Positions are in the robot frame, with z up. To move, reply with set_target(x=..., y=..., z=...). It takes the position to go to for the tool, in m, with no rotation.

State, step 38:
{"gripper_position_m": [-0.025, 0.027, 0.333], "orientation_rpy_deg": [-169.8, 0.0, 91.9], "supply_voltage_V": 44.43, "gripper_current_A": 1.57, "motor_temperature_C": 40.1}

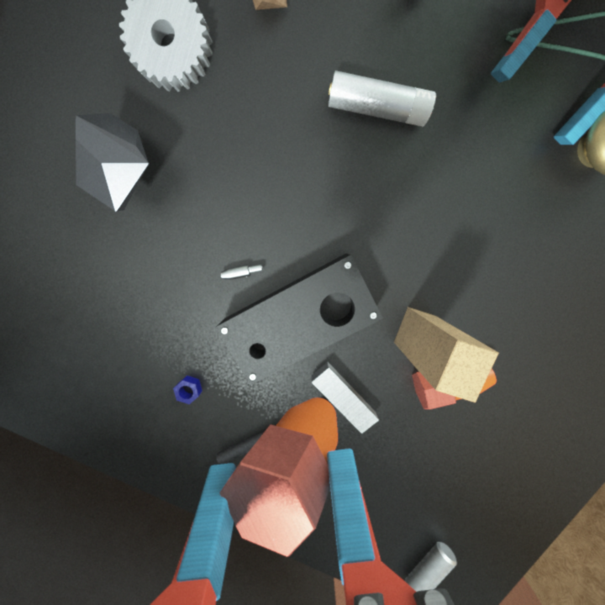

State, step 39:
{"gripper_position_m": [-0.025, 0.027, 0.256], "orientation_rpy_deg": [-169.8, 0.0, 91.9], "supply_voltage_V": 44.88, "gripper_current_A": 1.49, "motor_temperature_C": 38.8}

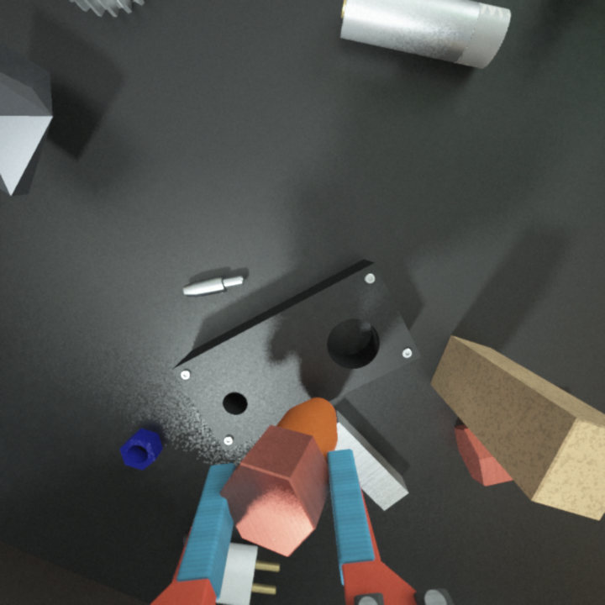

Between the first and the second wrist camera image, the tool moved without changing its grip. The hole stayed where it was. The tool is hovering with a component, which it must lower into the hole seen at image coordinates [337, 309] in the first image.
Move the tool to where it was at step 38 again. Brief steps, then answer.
Now at [-0.025, 0.027, 0.256]
Move by [0.000, 0.000, 0.077]
x: -0.025 + 0.000 = -0.025
y: 0.027 + 0.000 = 0.027
z: 0.256 + 0.077 = 0.333
=> set_target(x=-0.025, y=0.027, z=0.333)
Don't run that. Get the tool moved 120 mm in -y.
set_target(x=-0.025, y=-0.093, z=0.256)
